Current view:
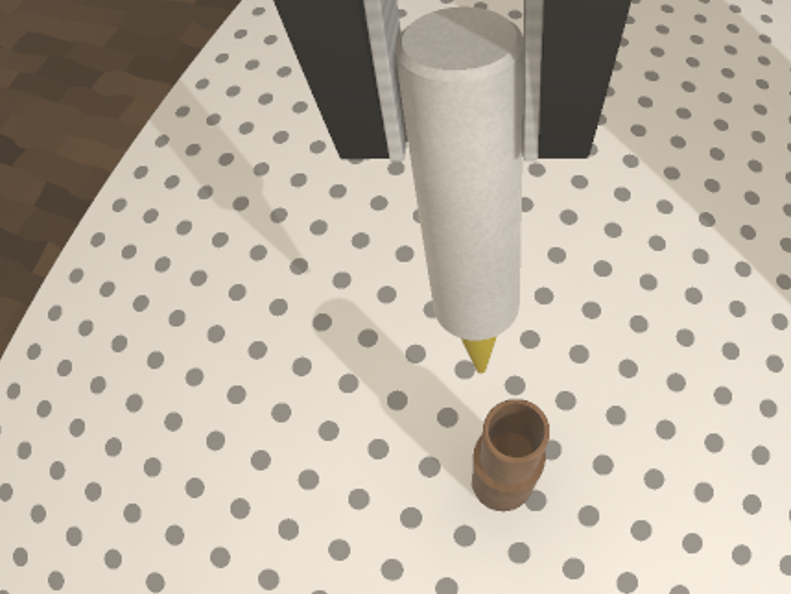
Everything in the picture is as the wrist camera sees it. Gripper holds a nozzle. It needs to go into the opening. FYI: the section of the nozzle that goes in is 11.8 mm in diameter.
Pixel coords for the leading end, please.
[481, 369]
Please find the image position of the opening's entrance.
[516, 430]
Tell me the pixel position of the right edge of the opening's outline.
[544, 434]
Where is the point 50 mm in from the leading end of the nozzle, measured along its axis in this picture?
[471, 234]
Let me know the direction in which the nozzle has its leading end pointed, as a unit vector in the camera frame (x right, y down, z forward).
[0.02, 0.61, 0.79]
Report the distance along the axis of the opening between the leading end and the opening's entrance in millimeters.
3.2 mm
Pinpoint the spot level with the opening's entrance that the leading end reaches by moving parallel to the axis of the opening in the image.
[480, 373]
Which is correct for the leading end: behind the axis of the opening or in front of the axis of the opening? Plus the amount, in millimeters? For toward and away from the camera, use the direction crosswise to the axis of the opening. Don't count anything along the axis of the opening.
behind, 12.7 mm
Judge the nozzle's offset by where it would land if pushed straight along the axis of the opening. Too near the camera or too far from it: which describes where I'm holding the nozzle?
Too far from it.
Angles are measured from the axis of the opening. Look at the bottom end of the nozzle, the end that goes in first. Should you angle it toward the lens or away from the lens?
away
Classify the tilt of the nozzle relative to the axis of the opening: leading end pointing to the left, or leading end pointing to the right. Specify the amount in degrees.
right, 4 degrees
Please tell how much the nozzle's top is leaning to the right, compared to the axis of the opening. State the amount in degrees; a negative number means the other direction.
-4
